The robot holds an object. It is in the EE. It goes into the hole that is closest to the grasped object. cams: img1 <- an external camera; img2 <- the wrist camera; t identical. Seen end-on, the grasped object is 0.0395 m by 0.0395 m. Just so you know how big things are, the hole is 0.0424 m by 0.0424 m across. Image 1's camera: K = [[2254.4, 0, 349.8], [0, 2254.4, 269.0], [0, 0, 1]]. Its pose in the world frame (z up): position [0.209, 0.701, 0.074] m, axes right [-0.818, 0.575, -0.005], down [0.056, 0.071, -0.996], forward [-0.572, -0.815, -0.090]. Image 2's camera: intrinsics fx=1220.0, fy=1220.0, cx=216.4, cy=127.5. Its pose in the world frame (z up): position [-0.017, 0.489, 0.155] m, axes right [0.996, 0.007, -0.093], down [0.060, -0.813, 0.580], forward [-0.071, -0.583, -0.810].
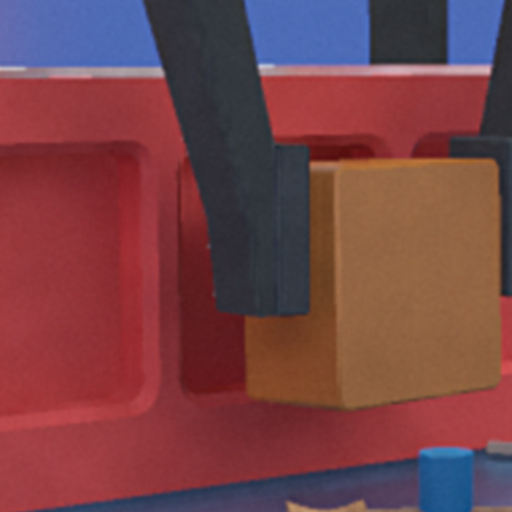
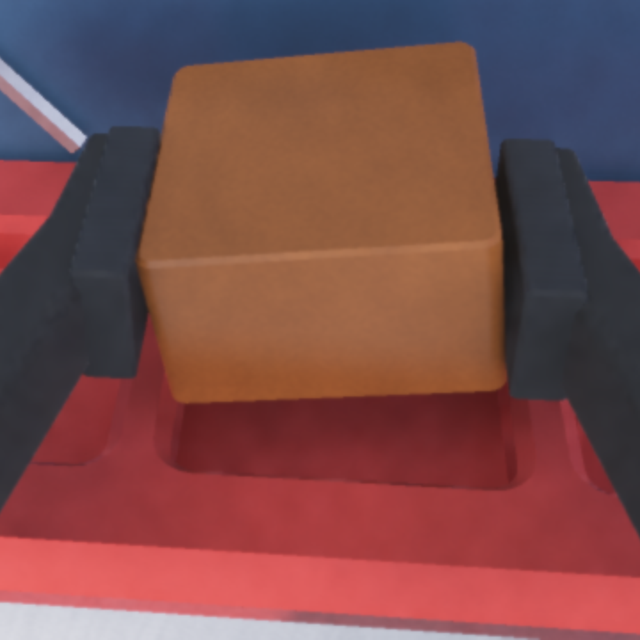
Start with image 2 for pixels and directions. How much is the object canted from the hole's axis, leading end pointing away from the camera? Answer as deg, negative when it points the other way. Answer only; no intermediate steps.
+1
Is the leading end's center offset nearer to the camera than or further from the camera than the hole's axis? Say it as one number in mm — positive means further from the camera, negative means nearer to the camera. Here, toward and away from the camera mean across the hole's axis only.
+0.8
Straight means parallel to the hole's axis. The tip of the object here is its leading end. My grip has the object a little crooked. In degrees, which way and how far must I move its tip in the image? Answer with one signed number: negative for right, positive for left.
8°
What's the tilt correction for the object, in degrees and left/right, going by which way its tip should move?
8° left
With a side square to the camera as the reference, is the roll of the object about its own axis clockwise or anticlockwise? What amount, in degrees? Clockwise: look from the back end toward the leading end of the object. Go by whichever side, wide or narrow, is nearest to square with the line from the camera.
6° clockwise
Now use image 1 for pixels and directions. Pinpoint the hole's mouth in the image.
(289, 267)
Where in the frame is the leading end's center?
(327, 275)
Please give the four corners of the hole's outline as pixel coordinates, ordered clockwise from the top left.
(186, 150), (384, 144), (384, 376), (189, 398)
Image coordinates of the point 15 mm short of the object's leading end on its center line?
(389, 279)
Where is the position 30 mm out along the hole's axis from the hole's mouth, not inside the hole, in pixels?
(394, 280)
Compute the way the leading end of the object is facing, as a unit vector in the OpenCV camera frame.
[-0.70, -0.04, 0.71]
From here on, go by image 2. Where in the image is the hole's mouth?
(343, 340)
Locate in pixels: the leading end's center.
(337, 282)
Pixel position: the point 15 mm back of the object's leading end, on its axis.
(324, 193)
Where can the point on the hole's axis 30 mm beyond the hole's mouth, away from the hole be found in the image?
(351, 160)
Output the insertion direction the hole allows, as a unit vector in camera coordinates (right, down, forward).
[0.03, 0.81, 0.58]
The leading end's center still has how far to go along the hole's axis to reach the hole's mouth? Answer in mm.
9.6 mm
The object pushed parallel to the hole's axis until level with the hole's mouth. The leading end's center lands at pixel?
(335, 335)
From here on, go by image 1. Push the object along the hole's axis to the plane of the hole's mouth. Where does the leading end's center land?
(294, 271)
